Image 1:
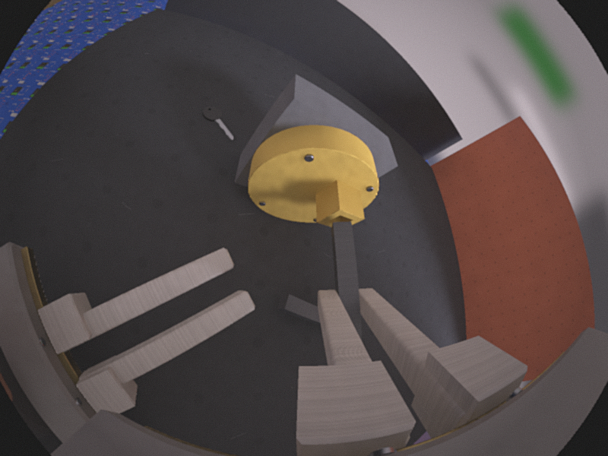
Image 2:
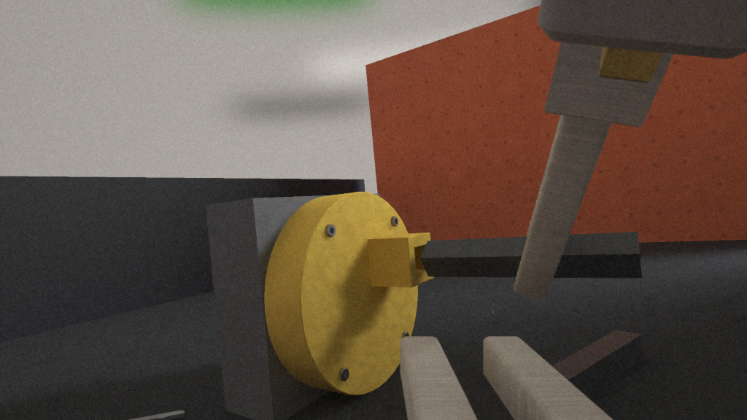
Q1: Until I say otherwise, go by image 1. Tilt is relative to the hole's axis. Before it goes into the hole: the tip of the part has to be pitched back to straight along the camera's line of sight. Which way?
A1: Away from the lens
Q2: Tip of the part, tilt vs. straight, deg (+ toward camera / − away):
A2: 2°
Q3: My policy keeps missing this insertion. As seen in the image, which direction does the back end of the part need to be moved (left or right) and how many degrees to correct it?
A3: Left, 2 degrees
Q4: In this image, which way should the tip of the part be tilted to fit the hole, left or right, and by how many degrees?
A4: Right, 2 degrees
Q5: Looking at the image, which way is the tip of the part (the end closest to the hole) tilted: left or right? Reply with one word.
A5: left
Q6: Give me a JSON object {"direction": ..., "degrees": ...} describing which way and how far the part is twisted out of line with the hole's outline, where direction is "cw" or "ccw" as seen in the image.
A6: {"direction": "ccw", "degrees": 35}
